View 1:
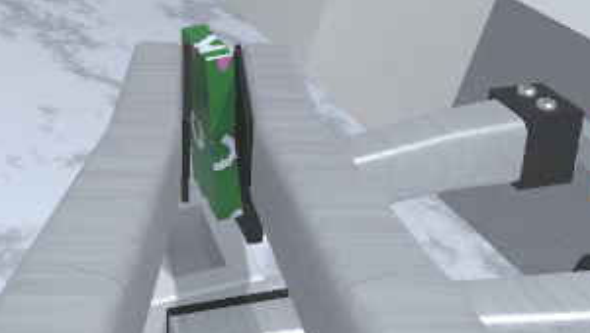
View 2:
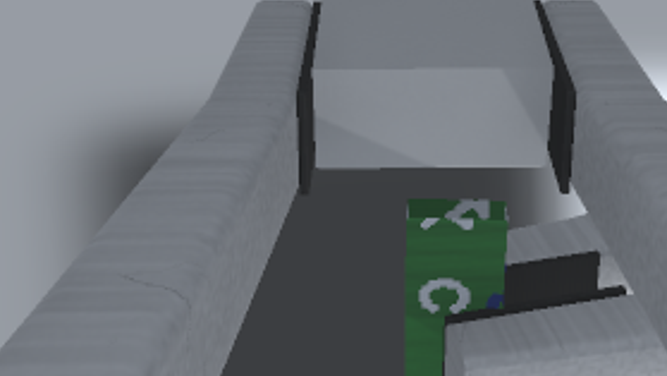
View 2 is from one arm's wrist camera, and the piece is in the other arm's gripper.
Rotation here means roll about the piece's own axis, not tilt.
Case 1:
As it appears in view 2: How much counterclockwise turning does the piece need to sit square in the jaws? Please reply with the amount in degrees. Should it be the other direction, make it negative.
+17
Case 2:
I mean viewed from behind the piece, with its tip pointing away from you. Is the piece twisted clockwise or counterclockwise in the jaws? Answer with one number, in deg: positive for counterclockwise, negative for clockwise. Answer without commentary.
+17
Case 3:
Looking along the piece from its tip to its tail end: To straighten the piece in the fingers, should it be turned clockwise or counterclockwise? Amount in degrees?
Counterclockwise, 17 deg
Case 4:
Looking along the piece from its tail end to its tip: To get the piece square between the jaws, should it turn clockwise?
Yes
